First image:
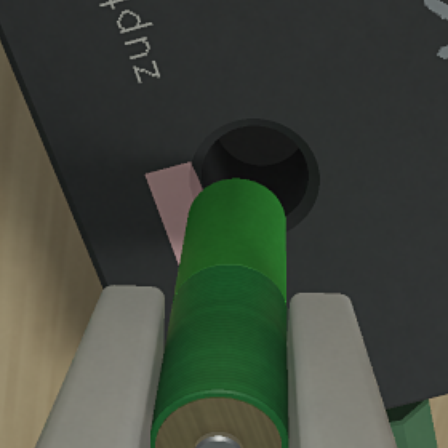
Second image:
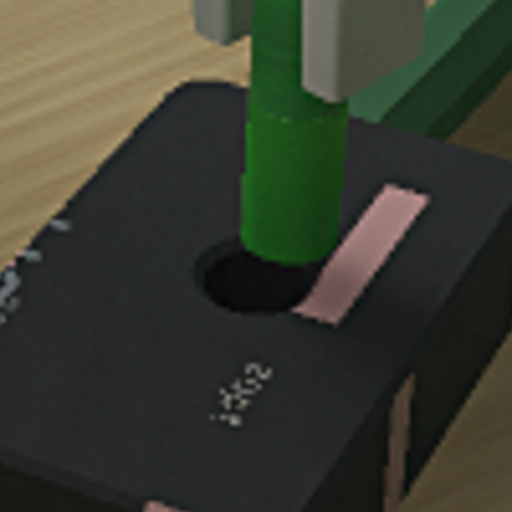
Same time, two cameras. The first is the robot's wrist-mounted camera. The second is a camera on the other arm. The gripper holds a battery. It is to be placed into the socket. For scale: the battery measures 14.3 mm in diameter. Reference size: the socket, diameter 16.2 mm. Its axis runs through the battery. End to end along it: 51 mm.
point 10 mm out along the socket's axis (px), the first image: (251, 207)
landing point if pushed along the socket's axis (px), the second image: (288, 268)
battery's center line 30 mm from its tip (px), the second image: (300, 62)
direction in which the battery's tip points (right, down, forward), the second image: [0.01, 0.79, 0.61]
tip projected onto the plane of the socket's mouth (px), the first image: (239, 205)

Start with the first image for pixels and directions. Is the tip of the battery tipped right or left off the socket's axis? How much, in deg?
left, 1 deg

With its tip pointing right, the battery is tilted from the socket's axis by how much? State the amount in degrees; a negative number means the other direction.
-1
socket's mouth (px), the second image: (257, 274)
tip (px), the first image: (236, 221)
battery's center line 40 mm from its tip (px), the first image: (223, 388)
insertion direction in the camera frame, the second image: [0.04, 0.76, 0.65]
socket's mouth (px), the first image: (254, 180)

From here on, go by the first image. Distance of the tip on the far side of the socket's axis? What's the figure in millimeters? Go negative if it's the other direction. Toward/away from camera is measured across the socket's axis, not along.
4.5
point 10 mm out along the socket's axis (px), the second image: (259, 220)

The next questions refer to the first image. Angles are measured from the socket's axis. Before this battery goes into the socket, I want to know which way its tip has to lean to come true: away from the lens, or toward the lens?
Away from the lens

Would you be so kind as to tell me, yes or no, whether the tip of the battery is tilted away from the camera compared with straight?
No
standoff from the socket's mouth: 5.7 mm
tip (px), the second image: (289, 238)

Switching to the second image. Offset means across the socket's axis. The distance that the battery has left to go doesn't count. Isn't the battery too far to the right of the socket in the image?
Yes

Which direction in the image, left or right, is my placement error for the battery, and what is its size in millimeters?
Right, 4.6 mm
